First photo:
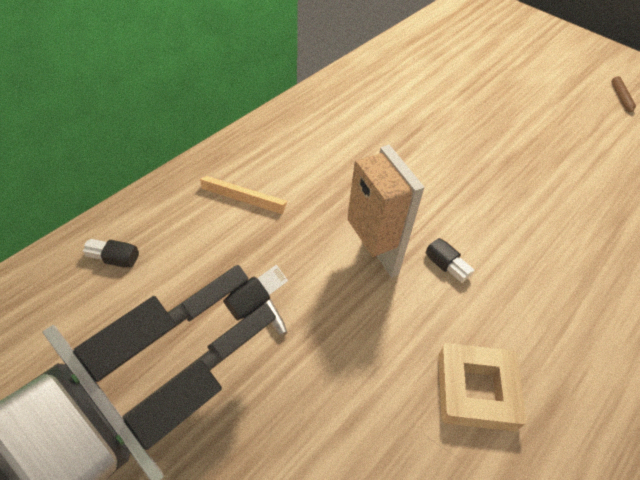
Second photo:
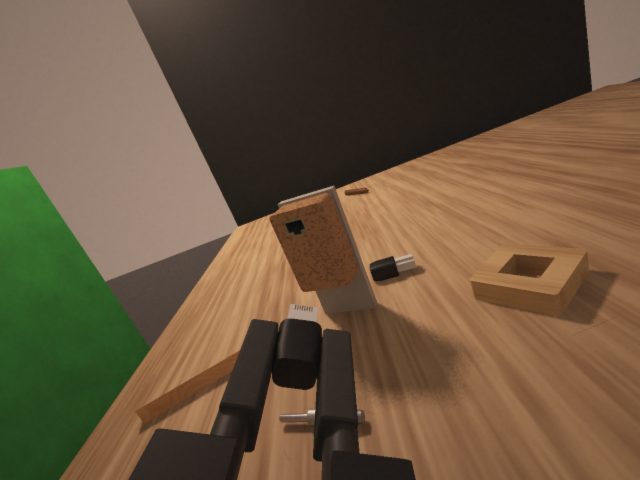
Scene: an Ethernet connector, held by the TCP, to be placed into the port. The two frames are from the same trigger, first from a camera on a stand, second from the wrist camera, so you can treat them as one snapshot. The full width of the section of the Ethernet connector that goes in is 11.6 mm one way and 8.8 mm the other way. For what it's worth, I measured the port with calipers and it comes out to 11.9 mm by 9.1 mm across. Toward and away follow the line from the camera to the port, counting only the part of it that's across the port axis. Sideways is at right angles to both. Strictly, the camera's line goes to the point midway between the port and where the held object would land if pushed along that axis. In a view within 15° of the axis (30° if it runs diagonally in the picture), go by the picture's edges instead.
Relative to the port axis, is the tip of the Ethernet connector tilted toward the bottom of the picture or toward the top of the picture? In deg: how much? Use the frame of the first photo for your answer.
Up, 14°
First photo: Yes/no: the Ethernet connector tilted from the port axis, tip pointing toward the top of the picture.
Yes
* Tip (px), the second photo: [303, 311]
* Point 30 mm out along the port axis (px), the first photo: [322, 201]
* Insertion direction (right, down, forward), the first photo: [0.90, -0.32, 0.30]
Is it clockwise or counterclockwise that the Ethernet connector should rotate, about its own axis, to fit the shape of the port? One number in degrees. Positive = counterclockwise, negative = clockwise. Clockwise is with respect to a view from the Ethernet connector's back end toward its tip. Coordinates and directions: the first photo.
29
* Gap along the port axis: 70 mm
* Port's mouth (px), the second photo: [295, 226]
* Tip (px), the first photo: [280, 273]
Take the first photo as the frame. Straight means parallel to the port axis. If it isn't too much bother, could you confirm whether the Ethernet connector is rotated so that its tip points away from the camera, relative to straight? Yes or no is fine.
Yes
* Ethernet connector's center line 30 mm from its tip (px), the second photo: [296, 361]
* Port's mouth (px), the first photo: [365, 187]
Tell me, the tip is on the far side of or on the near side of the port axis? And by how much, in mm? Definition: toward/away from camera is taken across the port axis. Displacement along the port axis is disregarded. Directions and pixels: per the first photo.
Near side, 3 mm
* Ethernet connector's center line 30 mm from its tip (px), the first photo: [240, 303]
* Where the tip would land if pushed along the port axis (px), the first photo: [383, 235]
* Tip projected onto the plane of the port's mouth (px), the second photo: [344, 240]
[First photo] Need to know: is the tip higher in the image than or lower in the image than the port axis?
Lower
